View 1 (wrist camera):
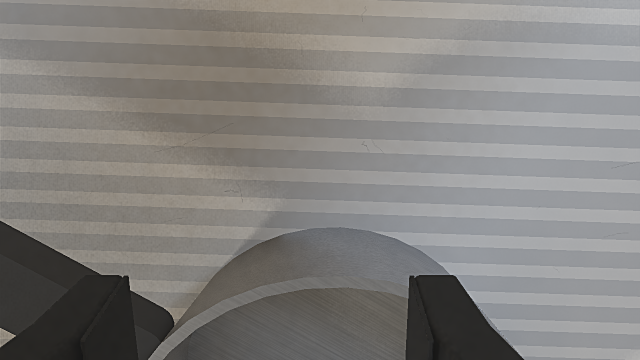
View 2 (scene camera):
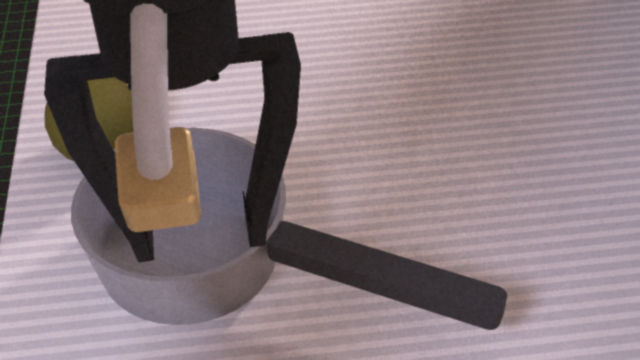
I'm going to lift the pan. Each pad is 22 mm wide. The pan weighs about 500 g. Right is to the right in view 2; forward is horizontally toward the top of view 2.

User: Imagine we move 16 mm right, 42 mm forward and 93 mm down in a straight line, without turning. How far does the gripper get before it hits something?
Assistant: About 55 mm
